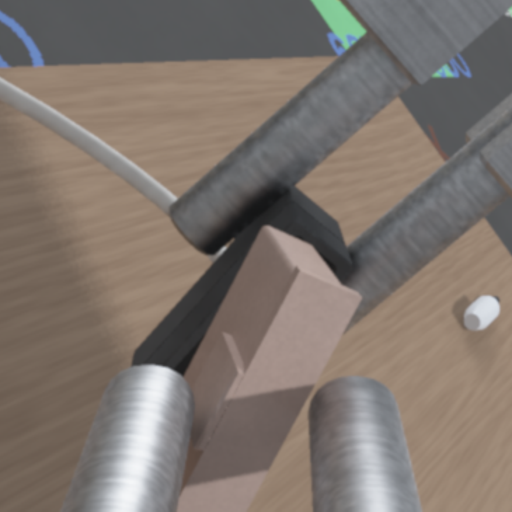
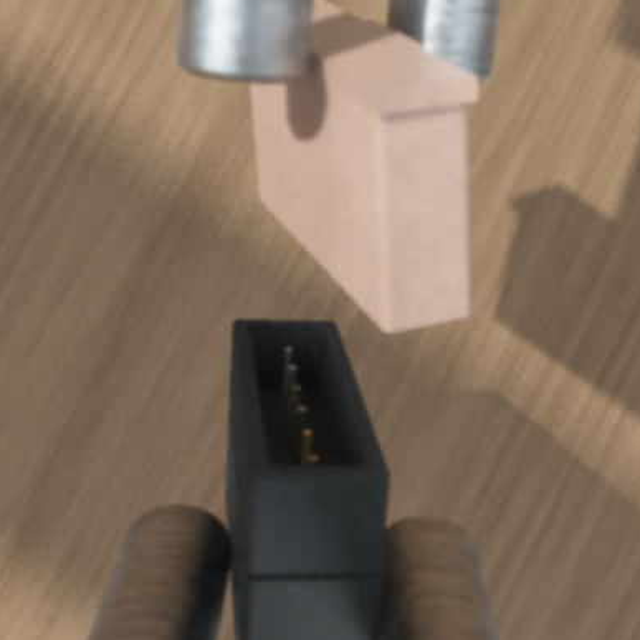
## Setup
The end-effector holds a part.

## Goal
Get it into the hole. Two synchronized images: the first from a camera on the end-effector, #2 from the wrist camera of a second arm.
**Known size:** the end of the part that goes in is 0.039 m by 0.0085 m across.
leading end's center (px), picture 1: (227, 352)
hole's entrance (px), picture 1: (235, 341)
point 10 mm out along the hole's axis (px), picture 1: (236, 367)
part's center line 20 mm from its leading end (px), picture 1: (252, 417)
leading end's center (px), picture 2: (353, 252)
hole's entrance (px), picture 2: (300, 384)
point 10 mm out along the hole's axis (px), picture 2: (305, 295)
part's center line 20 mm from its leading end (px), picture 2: (342, 57)
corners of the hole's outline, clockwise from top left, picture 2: (247, 322), (323, 324), (369, 466), (269, 466)
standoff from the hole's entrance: 15.6 mm
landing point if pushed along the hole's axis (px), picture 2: (343, 395)
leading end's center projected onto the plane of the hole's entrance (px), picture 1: (227, 311)

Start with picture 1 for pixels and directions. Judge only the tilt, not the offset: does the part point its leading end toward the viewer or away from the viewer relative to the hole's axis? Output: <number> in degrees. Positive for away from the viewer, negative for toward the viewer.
0

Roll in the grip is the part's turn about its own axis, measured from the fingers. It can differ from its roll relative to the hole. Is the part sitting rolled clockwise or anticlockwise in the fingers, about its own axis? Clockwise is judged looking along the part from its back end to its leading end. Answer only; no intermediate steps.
clockwise

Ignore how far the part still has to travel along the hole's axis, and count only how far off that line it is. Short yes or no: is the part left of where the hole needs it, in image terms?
Yes

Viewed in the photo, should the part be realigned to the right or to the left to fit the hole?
Right

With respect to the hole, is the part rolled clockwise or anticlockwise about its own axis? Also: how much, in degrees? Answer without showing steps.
anticlockwise, 13 degrees

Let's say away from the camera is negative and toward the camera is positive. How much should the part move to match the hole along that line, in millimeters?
-5.0 mm

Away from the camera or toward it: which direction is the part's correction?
Away from the camera.

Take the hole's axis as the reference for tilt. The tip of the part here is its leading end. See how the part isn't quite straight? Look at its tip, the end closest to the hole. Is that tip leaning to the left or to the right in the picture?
Left
